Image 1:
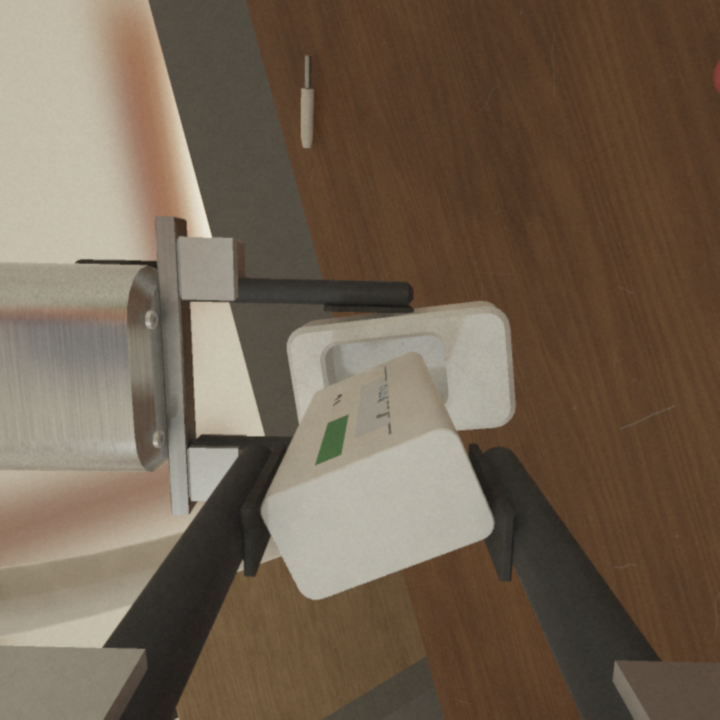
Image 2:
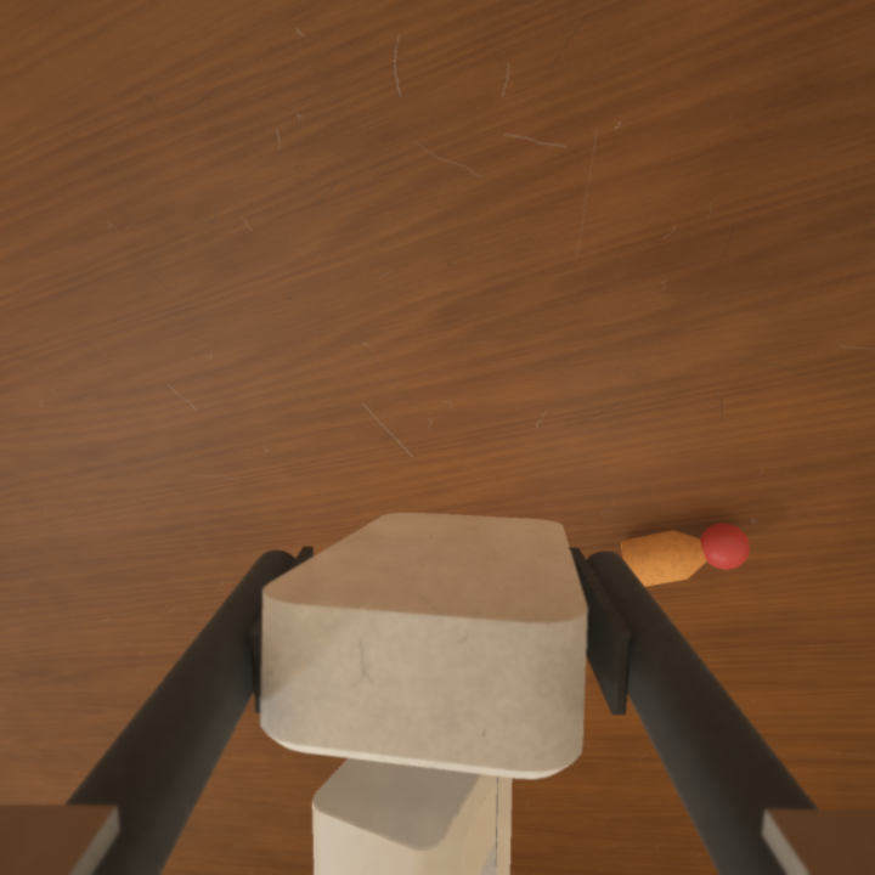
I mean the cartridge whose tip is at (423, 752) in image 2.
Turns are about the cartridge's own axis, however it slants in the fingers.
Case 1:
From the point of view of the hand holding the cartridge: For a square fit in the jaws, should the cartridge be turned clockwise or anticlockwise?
Clockwise

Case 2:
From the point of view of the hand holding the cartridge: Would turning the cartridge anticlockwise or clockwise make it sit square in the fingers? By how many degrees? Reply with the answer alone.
Clockwise, 24°

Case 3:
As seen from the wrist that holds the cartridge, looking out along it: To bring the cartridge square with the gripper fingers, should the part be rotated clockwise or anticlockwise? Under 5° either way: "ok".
Clockwise

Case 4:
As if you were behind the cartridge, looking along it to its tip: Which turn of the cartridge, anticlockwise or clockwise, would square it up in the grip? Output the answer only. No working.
Clockwise
